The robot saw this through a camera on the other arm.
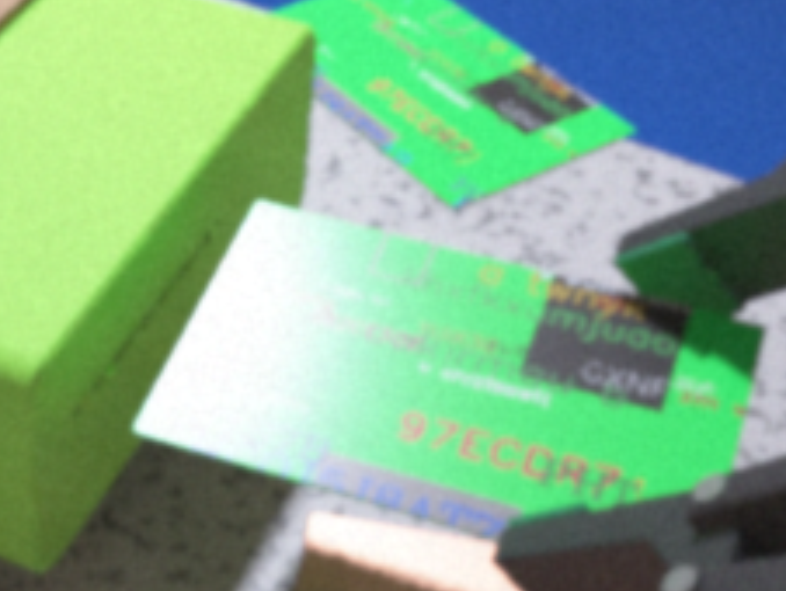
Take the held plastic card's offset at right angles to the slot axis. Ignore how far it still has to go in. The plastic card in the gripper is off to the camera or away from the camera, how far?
To the camera, 6 mm.

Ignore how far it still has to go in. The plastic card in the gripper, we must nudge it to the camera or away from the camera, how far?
Away from the camera, 6 mm.

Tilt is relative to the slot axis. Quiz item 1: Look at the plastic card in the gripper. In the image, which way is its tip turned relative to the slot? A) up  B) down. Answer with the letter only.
B

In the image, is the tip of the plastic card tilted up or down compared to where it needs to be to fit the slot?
down

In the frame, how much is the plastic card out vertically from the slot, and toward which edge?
3 mm, toward the top edge

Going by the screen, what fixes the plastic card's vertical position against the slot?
Bring it lower
